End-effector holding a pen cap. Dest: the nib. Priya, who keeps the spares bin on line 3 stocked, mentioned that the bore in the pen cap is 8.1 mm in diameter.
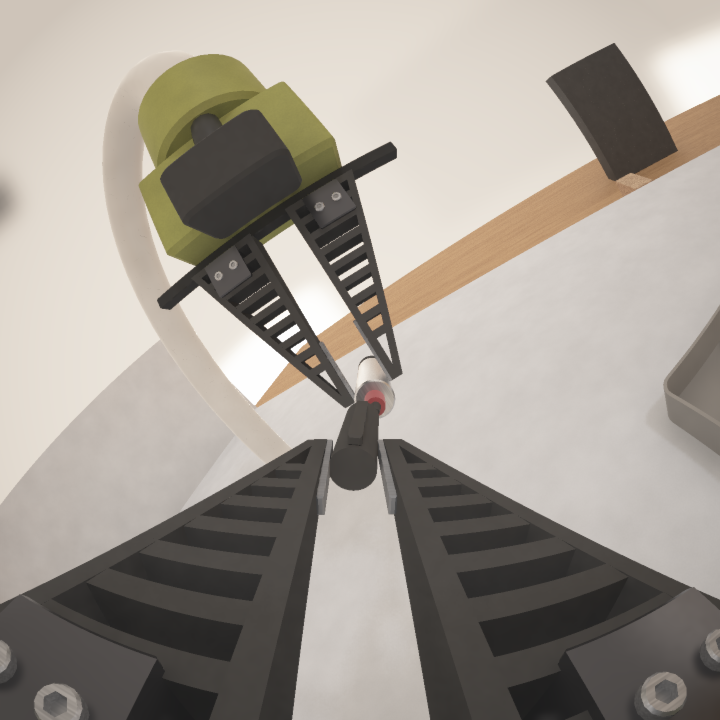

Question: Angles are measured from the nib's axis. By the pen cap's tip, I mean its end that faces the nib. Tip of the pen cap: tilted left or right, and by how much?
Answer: Right by 3°
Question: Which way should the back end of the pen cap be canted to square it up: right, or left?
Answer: It should be canted right.
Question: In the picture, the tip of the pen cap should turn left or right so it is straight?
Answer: left
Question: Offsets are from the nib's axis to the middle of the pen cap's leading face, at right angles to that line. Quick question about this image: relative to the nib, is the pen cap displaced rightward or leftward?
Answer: It's displaced leftward.
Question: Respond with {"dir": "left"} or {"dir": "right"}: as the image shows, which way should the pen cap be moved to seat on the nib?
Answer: {"dir": "right"}
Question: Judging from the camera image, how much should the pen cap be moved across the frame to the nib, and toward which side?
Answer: 4.4 mm toward the right
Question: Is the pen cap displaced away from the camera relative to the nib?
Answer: Yes
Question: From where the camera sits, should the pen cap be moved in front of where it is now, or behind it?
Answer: in front
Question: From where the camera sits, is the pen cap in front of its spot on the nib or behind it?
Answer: behind
